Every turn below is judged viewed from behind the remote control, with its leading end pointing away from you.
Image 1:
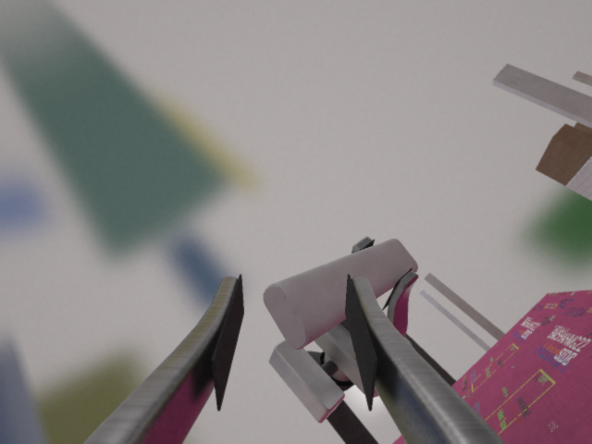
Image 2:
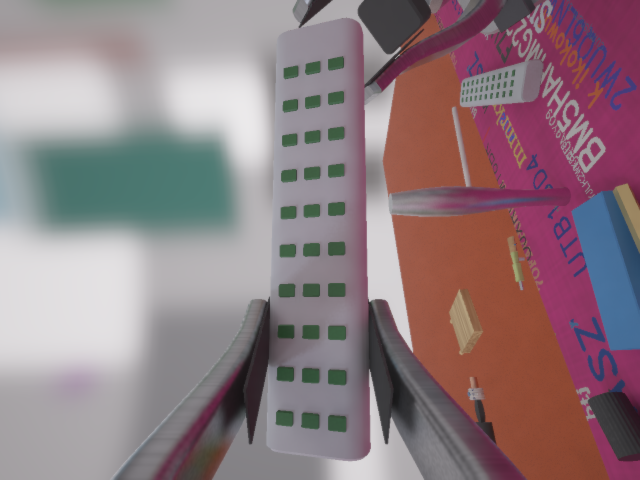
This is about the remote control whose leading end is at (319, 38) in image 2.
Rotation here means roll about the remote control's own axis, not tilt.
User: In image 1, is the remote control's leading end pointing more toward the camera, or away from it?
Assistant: Toward
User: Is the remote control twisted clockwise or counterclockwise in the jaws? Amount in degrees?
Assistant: 16° counterclockwise
